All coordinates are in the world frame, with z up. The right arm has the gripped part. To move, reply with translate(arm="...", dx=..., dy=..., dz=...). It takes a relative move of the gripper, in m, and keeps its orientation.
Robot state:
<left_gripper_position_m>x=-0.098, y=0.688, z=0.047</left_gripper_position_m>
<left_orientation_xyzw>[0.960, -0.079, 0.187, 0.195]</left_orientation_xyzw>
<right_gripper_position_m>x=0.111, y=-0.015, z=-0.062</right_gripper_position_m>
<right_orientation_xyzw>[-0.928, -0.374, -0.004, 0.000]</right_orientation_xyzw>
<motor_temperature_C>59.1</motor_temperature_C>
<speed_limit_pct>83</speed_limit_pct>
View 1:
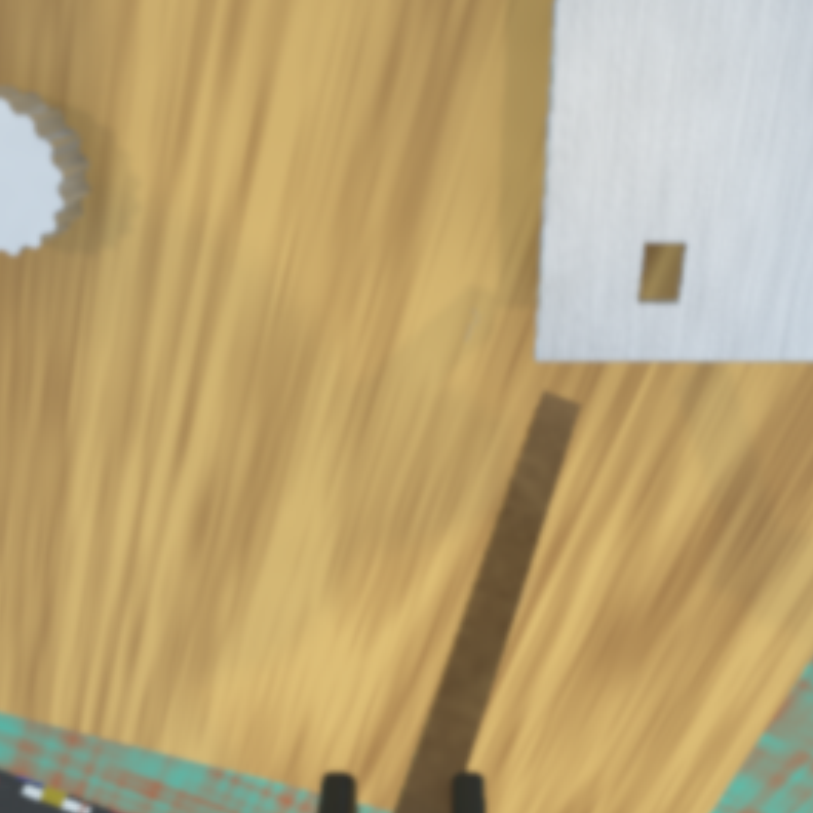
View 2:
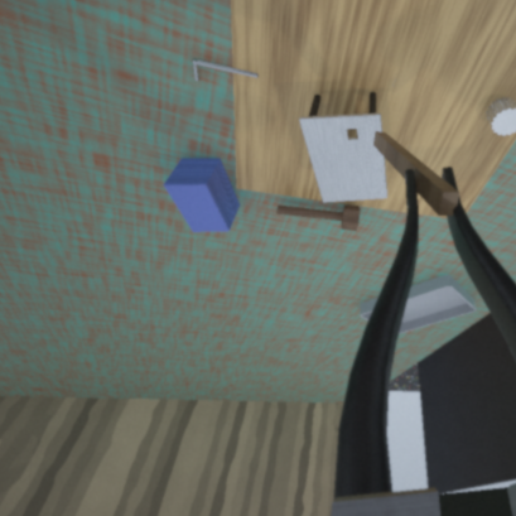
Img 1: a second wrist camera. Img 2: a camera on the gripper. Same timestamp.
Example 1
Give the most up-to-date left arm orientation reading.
[0.960, -0.079, 0.187, 0.195]
